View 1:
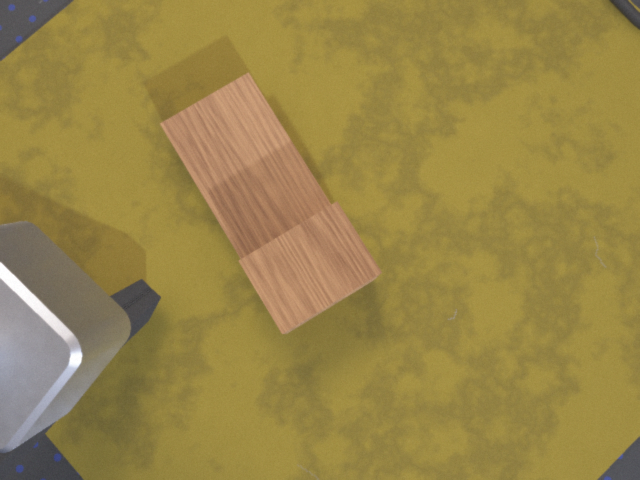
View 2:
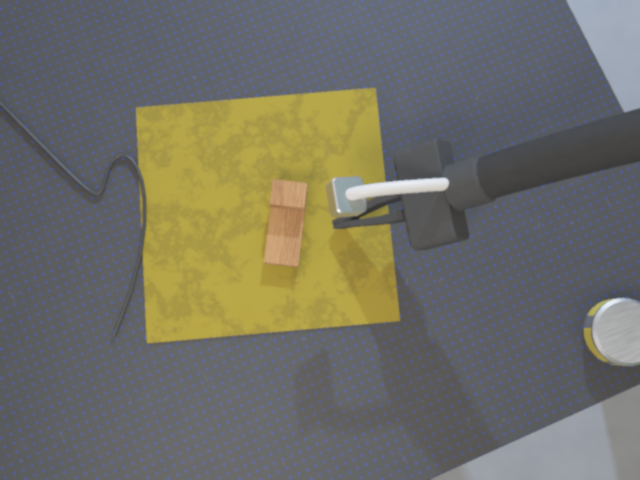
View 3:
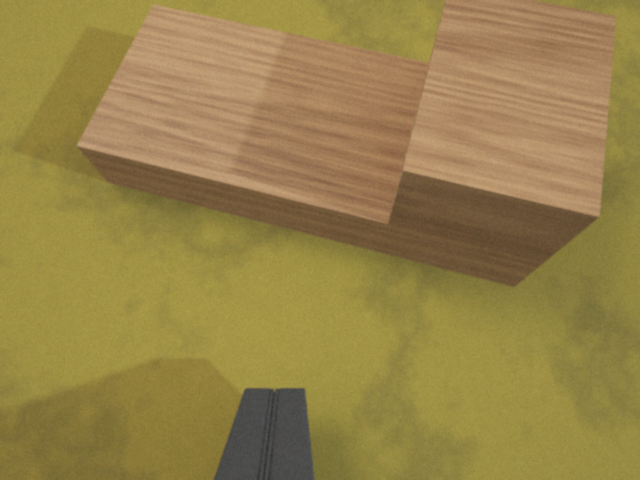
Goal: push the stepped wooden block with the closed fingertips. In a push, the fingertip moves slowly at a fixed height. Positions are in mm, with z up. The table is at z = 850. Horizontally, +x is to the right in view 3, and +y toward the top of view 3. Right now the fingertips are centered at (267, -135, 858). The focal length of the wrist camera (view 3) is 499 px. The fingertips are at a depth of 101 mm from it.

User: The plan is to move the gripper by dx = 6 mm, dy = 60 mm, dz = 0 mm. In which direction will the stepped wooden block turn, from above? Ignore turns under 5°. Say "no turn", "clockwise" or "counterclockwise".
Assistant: clockwise

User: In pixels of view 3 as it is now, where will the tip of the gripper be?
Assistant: (309, 168)
